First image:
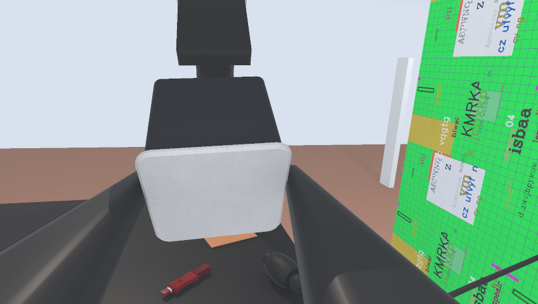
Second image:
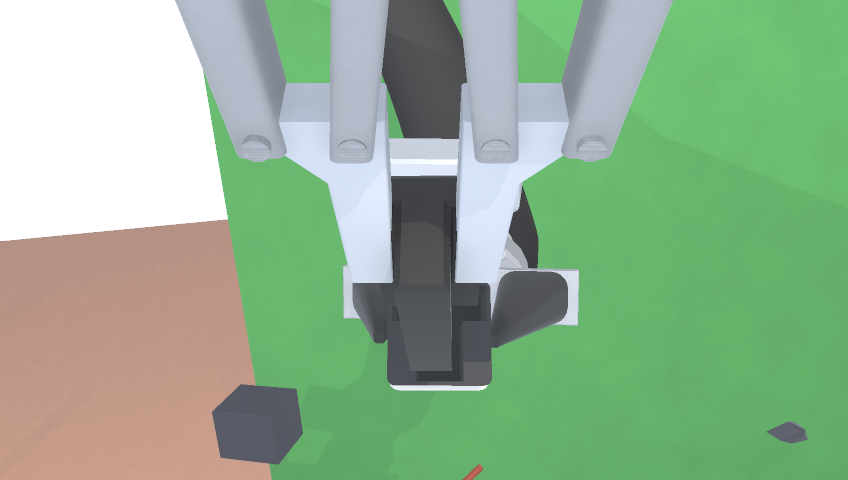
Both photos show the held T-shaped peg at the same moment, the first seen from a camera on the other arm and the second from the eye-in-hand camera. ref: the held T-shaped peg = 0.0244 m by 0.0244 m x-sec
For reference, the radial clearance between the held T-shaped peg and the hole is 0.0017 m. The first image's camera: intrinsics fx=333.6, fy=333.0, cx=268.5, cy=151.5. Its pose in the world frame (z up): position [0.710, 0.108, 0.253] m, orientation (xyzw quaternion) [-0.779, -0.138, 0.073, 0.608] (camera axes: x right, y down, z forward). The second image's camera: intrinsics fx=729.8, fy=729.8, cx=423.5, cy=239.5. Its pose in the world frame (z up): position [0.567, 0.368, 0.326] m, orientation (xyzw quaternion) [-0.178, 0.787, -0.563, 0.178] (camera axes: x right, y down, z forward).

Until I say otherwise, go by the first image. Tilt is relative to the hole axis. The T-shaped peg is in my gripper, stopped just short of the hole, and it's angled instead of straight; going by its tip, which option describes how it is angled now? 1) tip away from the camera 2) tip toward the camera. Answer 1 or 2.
1
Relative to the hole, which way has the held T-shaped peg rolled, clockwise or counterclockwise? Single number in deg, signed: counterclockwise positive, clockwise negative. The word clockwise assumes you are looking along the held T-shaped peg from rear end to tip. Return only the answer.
0
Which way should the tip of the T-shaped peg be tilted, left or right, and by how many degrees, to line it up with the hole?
Right, 2 degrees
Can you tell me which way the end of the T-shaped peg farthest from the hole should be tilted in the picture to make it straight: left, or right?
Left
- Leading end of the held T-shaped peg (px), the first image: (215, 78)
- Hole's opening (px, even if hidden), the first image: (212, 120)
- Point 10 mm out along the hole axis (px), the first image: (211, 101)
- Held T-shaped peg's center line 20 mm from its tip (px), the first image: (213, 41)
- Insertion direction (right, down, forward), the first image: [0.17, 0.69, -0.70]
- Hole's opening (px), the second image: (439, 332)
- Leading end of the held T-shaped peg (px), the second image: (431, 326)
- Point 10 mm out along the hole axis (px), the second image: (439, 330)
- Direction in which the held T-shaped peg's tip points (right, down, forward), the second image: [0.04, 0.42, 0.91]
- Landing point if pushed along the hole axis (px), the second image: (431, 332)
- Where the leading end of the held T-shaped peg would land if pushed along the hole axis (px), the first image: (219, 120)
